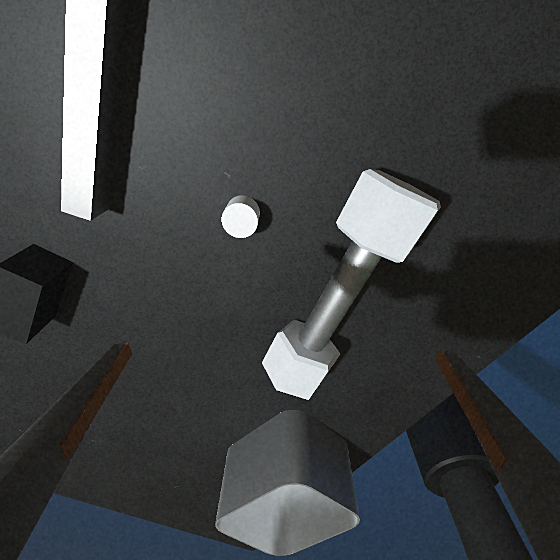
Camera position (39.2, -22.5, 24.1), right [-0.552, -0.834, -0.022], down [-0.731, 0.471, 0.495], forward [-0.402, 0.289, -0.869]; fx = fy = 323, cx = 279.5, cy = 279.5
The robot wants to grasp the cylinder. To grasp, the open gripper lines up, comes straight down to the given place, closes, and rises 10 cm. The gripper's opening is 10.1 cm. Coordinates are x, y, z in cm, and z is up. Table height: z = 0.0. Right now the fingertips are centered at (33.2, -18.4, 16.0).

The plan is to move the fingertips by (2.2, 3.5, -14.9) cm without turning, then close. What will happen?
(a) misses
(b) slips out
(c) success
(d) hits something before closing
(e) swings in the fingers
c

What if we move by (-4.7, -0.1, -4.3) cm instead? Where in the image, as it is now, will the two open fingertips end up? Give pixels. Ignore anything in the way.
(236, 351) and (438, 355)

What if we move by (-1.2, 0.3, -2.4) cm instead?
(171, 331) and (417, 336)

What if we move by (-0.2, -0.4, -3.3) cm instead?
(174, 293) and (417, 298)

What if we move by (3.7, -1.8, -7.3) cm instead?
(165, 175) and (383, 178)

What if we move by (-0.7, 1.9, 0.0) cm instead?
(109, 383) and (393, 389)

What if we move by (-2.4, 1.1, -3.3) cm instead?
(182, 343) and (403, 348)

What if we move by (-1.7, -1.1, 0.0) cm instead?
(191, 367) and (488, 374)
